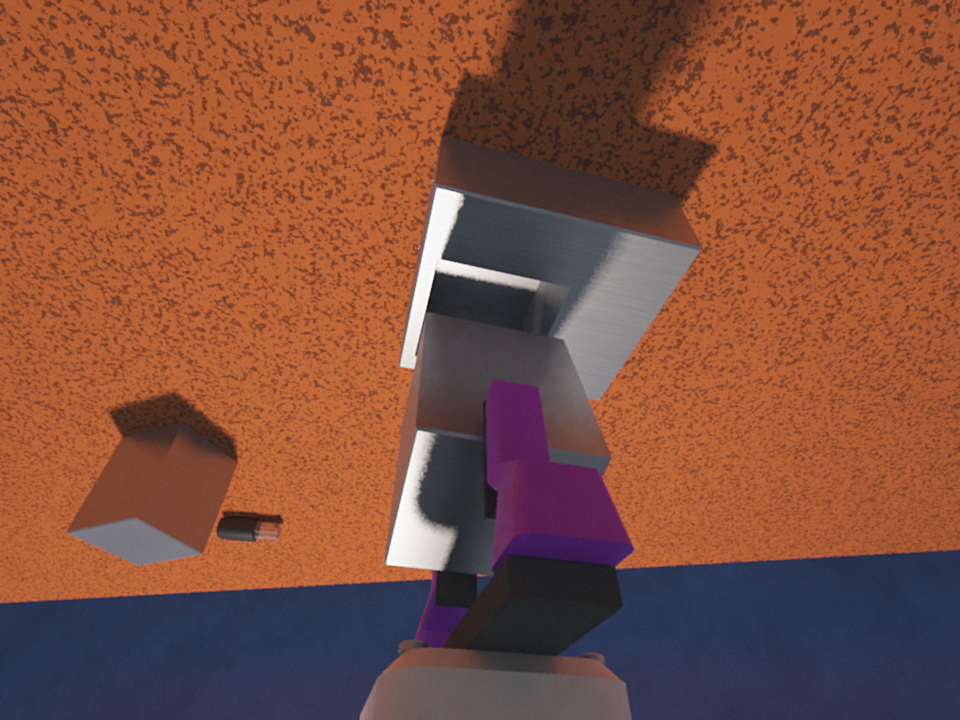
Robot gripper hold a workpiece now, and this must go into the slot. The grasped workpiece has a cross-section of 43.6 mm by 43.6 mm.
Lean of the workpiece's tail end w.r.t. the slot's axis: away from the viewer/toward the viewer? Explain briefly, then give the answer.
If it were straight, the workpiece would be seen about 49° from end-on
It's seen about 33° from end-on
Its tail end leans 49 - 33 = 16° toward the viewer, so its leading end points away from the viewer
Answer: Toward
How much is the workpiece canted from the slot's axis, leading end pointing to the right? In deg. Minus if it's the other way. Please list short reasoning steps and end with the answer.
Leading end at (479, 383)
20 mm back along its center line: (482, 420)
If it were straight, that would be at (479, 433)
The difference has a component of 3.7 px to the right
At about 3.37 px/mm, that's 3.7 / 3.37 = 1.1 mm
Its tail end leans asin(1.1 / 20) = 3° that way, so its leading end points to the left
Answer: -3
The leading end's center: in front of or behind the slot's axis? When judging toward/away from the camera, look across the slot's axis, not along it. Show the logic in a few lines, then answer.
Leading end at (479, 383), slot at (487, 324)
Gap along the axis ≈ 22.3 mm
Pushed straight in, it lands at (479, 336)
Its miss has a component of 12.3 px away from the viewer
Scale that way ≈ 2.08 px/mm
Offset = 12.3 / 2.08 = 5.9 mm
Answer: Behind
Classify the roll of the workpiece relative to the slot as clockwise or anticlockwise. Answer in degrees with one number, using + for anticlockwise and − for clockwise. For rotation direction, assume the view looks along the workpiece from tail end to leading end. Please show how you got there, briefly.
Across its leading end, its midline runs from (415, 371) to (540, 394)
Matched to the slot, that would run from (415, 371) to (540, 394)
So it's rolled about 0°
Answer: 0
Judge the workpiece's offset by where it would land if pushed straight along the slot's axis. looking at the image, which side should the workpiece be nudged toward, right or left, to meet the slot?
right
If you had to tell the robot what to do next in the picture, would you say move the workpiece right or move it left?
I'd say move it right.
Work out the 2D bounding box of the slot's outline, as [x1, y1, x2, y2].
[414, 259, 570, 375]
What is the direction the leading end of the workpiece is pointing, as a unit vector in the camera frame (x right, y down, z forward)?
[-0.05, -0.51, 0.86]
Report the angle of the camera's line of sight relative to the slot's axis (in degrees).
42 degrees
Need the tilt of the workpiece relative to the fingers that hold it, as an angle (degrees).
16 degrees
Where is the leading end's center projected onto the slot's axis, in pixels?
(488, 371)
